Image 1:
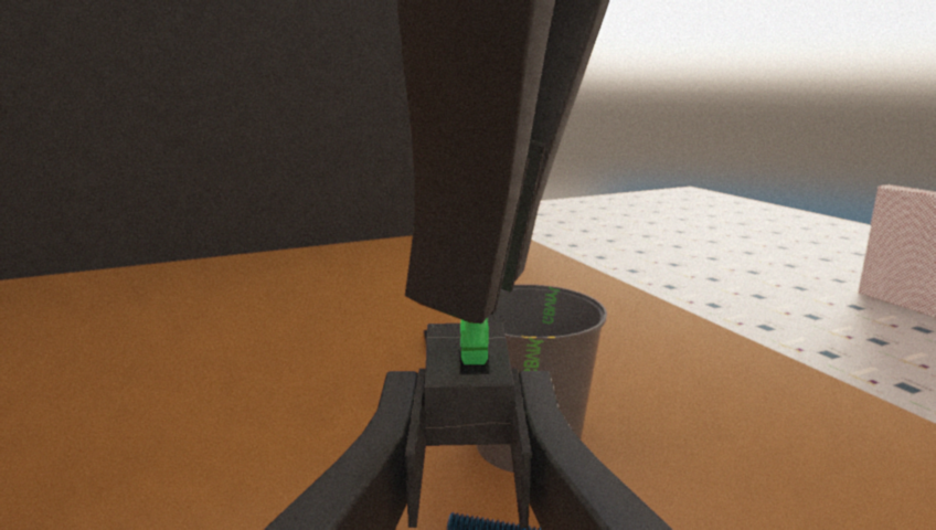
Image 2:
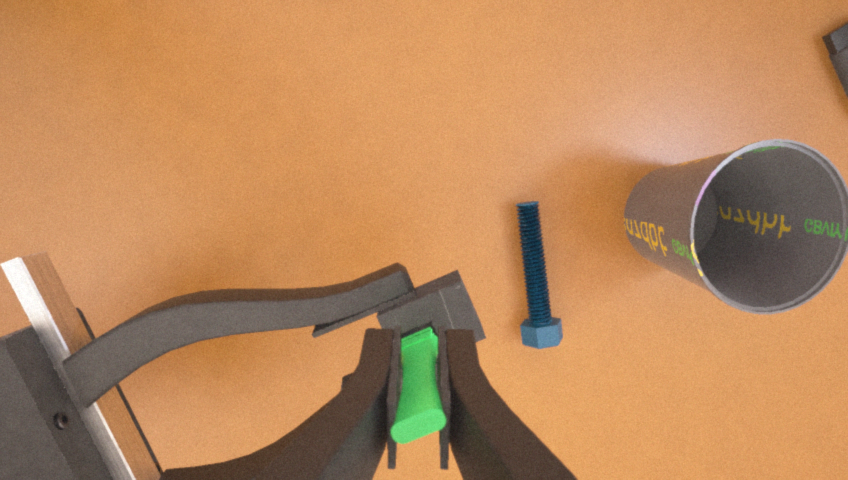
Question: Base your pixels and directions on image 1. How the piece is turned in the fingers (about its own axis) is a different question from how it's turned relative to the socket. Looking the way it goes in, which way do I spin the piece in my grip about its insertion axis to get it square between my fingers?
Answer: Clockwise
